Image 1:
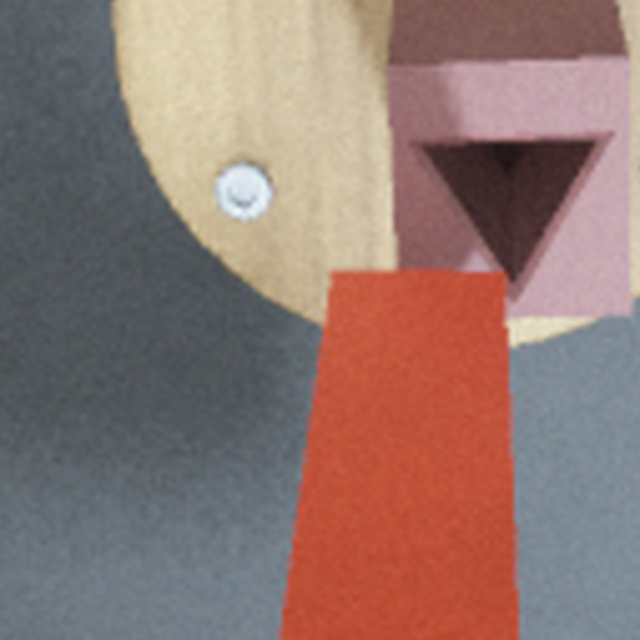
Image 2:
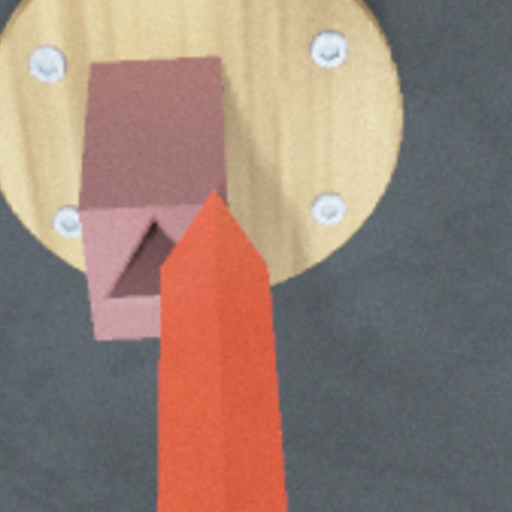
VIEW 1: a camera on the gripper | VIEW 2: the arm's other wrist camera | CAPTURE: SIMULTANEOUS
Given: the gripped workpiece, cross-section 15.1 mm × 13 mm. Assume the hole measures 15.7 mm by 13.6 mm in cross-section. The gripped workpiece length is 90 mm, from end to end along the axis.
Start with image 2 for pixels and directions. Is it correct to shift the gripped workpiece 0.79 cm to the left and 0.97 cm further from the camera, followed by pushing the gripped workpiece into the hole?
Not yet. Twist the gripped workpiece 2.7 deg anticlockwise, as seen from its rear end. Then make that move, and guide it straight in.
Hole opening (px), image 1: (511, 193)
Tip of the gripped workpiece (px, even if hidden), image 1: (418, 315)
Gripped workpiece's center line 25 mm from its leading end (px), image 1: (412, 432)
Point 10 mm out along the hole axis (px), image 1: (513, 231)
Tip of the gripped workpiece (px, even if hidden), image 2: (214, 240)
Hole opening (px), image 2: (158, 274)
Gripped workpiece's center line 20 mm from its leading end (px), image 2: (217, 331)
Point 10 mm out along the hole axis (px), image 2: (158, 317)
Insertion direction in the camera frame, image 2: [-0.03, -0.69, 0.73]
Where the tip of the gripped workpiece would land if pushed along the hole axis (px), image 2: (213, 219)
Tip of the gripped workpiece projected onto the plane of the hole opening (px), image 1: (419, 294)
